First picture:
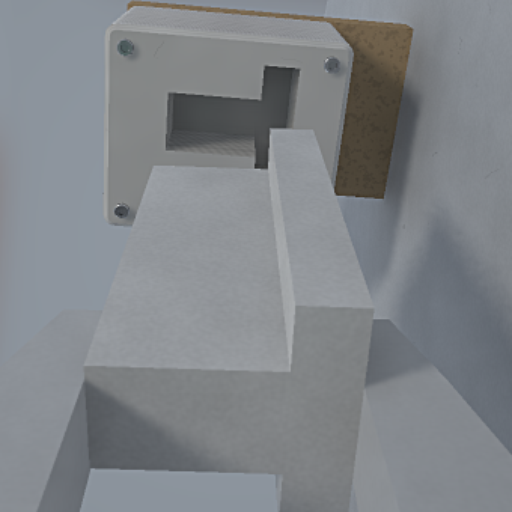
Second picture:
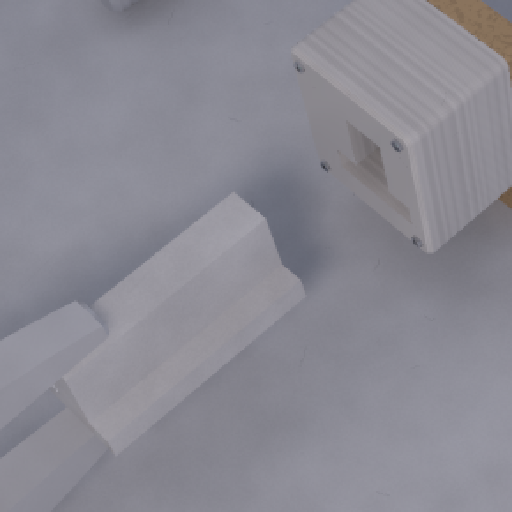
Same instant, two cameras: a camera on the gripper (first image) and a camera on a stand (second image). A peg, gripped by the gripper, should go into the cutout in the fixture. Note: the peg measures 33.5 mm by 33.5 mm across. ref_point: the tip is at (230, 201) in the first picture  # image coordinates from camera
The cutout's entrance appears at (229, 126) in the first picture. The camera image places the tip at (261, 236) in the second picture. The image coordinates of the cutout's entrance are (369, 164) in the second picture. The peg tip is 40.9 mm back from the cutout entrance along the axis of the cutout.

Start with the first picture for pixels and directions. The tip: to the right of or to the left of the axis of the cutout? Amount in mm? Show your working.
Tip at (230, 201), cutout at (229, 126)
Gap along the axis ≈ 40.9 mm
Pushed straight in, it lands at (232, 147)
Its miss has a component of 3.6 px to the right
Scale that way ≈ 3.73 px/mm
Offset = 3.6 / 3.73 = 1.0 mm
Answer: Right, 1.0 mm

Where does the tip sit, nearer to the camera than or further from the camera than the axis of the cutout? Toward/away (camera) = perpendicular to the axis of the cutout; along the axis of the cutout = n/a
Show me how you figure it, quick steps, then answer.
The first picture: tip at (230, 201), cutout at (229, 126)
The second picture: tip at (261, 236), cutout at (369, 164)
Let g be the gap along the axis, d the offset away from the first picture's camera, and s the offset to the right in the first picture
s ≈ 1.0 mm
In the first picture it looks 16.1 mm out along the axis: 0.26 g + 0.97 d - 0.01 s = 16.1
In the second picture it looks 40.1 mm out along the axis: 0.95 g + 0.18 d + 0.26 s = 40.1
Solving: g = 40.9 mm, d = 5.7 mm
Answer: Further

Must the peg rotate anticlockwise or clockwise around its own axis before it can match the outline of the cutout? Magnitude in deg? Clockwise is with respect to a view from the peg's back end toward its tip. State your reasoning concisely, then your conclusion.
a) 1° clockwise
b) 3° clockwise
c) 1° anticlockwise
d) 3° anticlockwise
Across its tip, its midline runs from (154, 199) to (307, 204)
Matched to the cutout, that would run from (154, 195) to (306, 207)
So it's rolled about 3° anticlockwise
Answer: b

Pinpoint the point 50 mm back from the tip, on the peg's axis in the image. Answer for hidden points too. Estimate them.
(226, 317)

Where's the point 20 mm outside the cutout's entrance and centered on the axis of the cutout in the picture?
(228, 148)

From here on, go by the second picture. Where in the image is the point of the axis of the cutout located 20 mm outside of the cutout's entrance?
(322, 203)

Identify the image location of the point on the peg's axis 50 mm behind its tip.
(135, 339)

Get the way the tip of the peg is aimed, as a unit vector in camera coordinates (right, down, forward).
[0.70, -0.60, 0.38]

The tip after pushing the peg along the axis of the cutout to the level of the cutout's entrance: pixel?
(358, 157)
